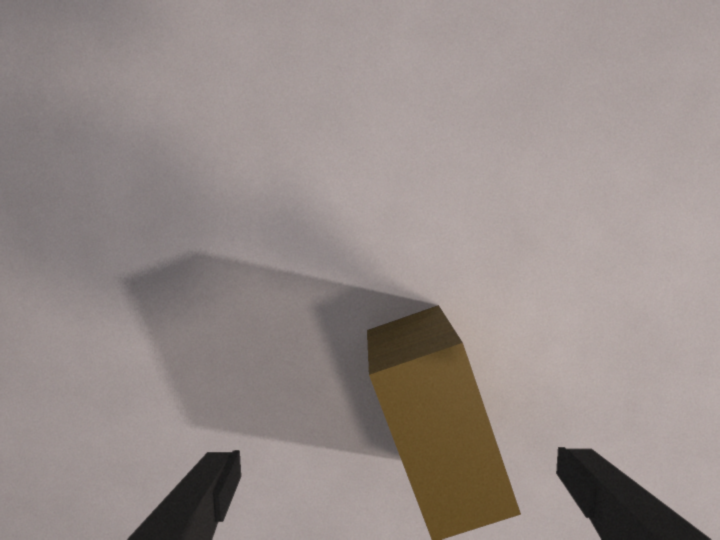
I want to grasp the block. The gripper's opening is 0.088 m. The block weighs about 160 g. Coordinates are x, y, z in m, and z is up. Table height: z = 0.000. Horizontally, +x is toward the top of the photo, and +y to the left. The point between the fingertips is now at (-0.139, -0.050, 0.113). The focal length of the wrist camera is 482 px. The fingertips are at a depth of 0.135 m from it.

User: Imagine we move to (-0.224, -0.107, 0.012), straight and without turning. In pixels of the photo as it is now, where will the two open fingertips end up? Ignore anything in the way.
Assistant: (407, 501) and (577, 499)

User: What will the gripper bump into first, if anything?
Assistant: Nothing

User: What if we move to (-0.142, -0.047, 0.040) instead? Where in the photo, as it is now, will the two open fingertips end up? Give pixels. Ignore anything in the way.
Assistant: (275, 371) and (481, 369)

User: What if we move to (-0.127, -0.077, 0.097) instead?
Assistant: (341, 396) and (629, 393)
